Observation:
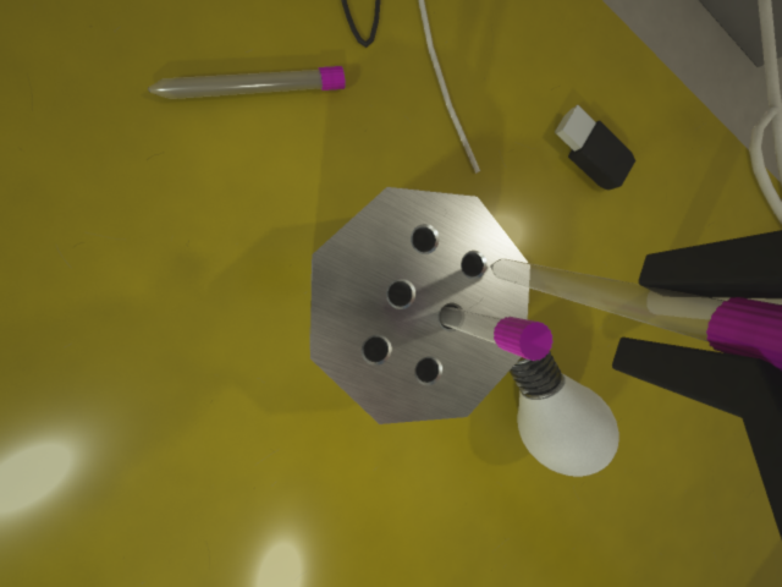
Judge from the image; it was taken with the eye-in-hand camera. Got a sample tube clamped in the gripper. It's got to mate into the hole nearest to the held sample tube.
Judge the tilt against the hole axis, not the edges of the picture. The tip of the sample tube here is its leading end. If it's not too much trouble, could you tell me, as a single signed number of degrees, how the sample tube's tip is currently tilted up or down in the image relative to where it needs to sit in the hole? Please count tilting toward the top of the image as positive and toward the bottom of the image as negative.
+9°
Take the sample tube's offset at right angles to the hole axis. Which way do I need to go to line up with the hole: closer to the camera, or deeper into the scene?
Closer to the camera.
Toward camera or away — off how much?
7.4 mm away from the camera.
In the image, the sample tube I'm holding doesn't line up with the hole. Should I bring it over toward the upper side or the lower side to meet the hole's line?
upper
